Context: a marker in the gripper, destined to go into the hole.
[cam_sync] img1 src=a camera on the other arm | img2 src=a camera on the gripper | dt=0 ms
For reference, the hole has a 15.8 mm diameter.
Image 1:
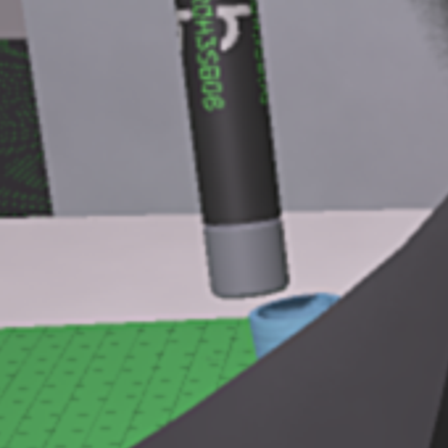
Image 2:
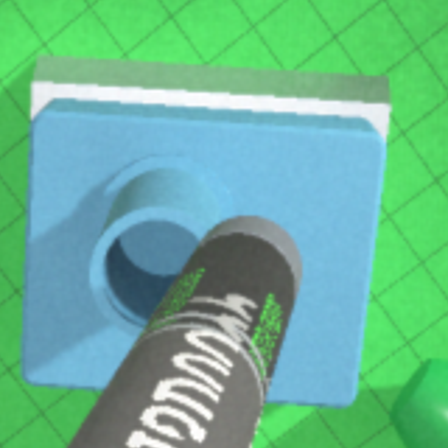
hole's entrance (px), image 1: (295, 306)
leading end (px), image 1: (251, 292)
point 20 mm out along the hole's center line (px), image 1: (277, 211)
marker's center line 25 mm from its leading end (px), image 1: (235, 164)
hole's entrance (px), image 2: (156, 275)
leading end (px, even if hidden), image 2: (247, 269)
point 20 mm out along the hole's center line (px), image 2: (150, 305)
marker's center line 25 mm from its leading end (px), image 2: (228, 310)
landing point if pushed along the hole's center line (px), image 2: (246, 260)
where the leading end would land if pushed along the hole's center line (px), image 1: (258, 327)

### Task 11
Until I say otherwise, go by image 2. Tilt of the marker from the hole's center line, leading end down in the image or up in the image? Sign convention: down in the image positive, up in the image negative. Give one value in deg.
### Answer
-1

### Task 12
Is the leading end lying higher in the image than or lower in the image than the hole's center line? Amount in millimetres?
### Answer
2 mm higher

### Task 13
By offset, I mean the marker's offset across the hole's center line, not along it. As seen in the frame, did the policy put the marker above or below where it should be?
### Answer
Above

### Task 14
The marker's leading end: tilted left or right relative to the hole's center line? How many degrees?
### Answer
6° right

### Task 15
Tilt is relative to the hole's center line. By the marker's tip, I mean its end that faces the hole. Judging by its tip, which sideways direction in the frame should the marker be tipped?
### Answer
Left
